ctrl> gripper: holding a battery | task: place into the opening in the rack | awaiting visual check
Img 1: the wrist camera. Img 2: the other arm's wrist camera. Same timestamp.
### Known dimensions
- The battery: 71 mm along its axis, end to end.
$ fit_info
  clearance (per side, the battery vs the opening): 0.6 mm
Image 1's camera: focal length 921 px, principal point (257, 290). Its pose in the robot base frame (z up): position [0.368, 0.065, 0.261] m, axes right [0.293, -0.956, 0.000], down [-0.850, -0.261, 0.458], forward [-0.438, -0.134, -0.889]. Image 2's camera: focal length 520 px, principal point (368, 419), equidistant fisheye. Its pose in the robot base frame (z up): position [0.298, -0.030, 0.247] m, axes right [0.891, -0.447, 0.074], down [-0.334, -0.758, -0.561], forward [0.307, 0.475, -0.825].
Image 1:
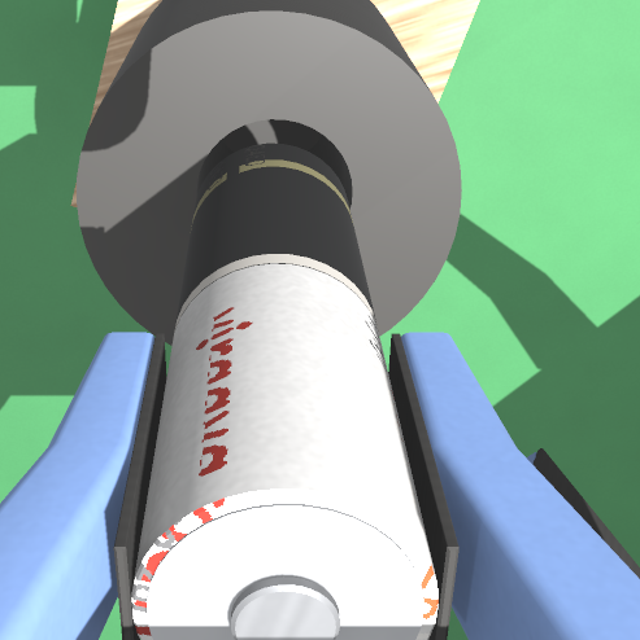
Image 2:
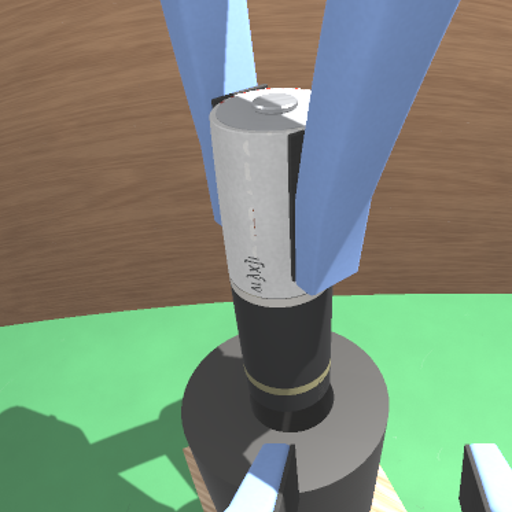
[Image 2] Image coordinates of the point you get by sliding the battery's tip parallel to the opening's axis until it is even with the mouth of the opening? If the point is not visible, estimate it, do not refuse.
(290, 396)
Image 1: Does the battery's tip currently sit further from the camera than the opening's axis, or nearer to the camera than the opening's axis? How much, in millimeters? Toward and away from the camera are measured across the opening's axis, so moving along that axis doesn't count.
Further, 0.2 mm
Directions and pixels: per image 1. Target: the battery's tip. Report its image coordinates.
(271, 216)
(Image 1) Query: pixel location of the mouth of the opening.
(274, 195)
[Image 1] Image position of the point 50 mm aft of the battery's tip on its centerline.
(279, 437)
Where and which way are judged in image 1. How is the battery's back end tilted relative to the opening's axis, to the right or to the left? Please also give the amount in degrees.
0°
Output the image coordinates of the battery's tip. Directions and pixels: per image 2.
(288, 378)
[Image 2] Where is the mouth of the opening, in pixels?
(291, 396)
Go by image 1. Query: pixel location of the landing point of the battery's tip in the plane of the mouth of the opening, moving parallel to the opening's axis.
(270, 196)
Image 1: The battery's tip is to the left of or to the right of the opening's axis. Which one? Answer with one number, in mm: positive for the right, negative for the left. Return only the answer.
-0.5
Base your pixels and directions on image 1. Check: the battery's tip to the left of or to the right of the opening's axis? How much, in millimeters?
Left, 0.5 mm
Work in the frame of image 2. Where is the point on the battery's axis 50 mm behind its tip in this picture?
(278, 207)
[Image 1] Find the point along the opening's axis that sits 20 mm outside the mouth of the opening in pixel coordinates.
(277, 254)
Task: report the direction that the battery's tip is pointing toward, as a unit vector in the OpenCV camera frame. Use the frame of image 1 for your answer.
[0.00, -0.46, 0.89]
